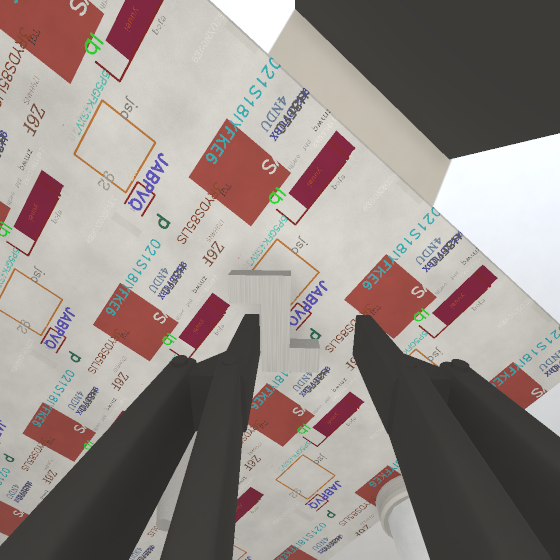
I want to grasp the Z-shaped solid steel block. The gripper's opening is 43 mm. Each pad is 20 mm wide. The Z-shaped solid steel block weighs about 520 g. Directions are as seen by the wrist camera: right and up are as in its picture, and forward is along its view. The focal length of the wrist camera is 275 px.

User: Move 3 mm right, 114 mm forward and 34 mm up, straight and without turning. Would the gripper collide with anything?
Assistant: Yes

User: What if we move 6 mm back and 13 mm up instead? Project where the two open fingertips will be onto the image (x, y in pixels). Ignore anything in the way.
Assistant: (258, 307) and (357, 308)

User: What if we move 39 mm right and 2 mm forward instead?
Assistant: (343, 333) and (436, 334)
